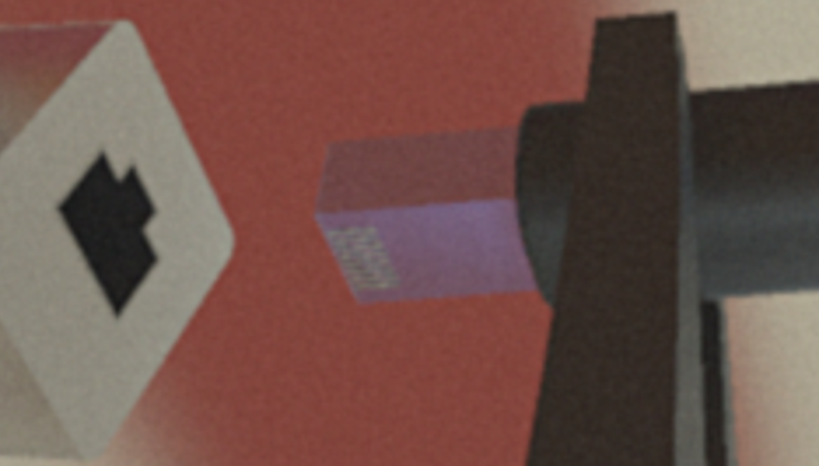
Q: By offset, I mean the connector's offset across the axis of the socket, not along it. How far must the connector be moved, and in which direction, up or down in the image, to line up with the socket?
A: 1 mm down

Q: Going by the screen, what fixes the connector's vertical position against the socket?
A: Bring it lower

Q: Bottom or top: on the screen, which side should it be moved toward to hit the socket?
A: bottom

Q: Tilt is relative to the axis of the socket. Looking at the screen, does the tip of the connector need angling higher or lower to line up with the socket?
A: Higher

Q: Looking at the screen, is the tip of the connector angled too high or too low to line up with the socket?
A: Too low

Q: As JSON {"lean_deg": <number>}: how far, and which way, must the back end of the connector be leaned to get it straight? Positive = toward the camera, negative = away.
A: {"lean_deg": 12}

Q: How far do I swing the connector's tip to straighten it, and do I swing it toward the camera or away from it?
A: 12°, away from the camera

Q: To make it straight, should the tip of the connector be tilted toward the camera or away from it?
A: The tip should be tilted 12° away from the camera.

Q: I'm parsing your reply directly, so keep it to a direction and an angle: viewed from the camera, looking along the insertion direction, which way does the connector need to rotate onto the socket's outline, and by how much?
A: clockwise 13°

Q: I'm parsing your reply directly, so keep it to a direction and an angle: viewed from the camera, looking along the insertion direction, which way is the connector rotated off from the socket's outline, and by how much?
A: counterclockwise 13°

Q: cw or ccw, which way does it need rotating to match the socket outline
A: cw
